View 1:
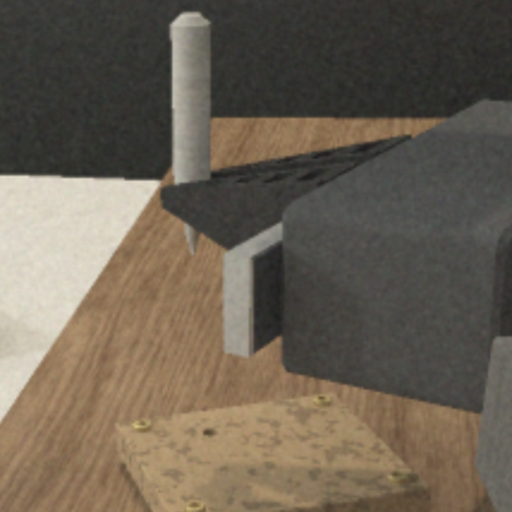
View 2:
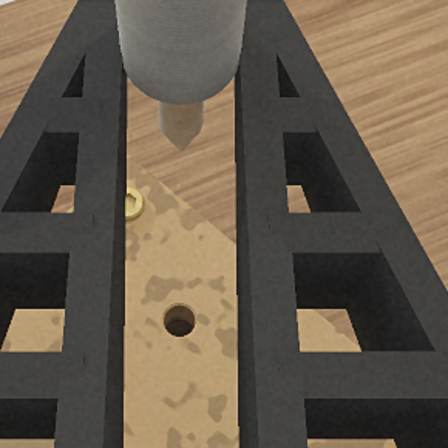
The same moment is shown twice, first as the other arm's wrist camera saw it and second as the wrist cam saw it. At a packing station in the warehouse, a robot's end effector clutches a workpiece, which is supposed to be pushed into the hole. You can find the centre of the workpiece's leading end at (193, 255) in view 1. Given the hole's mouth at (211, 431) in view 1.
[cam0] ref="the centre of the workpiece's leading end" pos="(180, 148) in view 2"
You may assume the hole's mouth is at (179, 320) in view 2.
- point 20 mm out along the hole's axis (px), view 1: (210, 355)
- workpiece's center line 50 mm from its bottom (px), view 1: (190, 37)
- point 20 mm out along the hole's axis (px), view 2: (179, 275)
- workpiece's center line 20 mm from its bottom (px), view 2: (181, 29)
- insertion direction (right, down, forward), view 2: [0.00, 0.42, 0.91]
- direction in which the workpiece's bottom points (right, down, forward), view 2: [0.00, 0.42, 0.91]
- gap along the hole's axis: 43.9 mm
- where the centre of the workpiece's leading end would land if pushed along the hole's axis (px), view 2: (180, 286)
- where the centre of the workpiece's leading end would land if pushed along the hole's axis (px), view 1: (195, 427)
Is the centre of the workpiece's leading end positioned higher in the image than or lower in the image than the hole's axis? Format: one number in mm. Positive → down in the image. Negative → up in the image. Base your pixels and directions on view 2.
-4.4
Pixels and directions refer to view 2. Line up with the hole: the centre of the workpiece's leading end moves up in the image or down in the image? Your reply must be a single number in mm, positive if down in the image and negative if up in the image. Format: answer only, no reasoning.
4.4
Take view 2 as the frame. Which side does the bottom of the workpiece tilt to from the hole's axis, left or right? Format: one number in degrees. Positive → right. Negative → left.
0
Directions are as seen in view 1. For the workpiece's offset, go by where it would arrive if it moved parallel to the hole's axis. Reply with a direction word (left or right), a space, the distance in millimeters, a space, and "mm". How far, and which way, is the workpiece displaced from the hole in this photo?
left 3.7 mm
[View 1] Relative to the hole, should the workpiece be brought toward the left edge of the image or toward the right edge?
It should be brought toward the right edge.
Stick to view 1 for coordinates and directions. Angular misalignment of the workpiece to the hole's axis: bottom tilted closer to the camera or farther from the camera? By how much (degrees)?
0°
